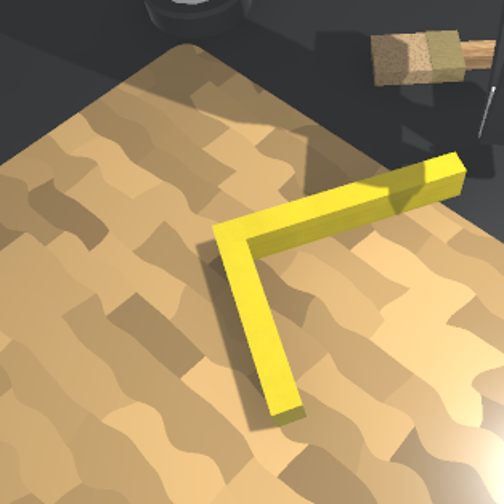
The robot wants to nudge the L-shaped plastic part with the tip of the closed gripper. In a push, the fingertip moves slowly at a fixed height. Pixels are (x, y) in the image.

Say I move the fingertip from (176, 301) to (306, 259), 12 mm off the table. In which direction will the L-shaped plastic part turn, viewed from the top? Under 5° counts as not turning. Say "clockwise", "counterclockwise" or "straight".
straight
